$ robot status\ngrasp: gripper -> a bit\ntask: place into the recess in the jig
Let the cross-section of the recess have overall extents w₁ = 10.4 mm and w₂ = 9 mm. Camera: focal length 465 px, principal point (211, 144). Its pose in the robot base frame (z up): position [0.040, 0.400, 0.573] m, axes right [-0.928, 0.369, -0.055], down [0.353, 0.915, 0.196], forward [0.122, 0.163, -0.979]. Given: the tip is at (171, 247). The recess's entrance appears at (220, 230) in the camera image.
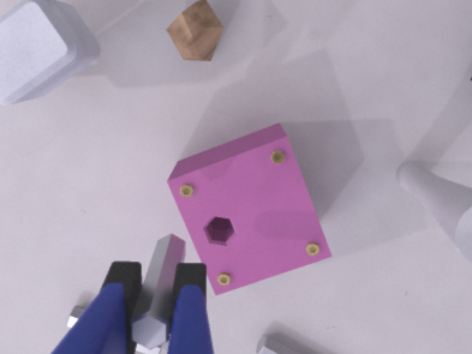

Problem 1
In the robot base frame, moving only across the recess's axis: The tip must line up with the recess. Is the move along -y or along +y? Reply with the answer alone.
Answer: +y
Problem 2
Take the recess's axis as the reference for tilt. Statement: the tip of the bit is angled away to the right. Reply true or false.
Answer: false
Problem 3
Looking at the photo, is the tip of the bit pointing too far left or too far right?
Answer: It's pointing too far left.
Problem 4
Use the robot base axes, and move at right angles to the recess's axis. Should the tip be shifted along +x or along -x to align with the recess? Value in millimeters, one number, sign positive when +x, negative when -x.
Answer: -12.4
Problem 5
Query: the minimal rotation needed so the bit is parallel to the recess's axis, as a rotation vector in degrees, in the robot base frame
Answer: [2, 0, 0]
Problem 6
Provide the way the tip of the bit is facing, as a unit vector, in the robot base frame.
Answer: [0.00, -0.04, -1.00]
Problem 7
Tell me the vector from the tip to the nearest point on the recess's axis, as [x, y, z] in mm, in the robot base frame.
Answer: [-12.4, 7.7, 0.0]
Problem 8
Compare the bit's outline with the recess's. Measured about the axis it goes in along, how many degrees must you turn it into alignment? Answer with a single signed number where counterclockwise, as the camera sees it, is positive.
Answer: +22.7 degrees
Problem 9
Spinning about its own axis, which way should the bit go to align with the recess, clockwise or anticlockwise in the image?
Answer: It should go anticlockwise.
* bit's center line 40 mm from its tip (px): (151, 325)
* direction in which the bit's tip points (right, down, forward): [0.04, -0.23, 0.97]
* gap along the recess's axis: 20.9 mm
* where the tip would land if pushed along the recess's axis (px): (179, 222)
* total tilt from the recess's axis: 2.4°
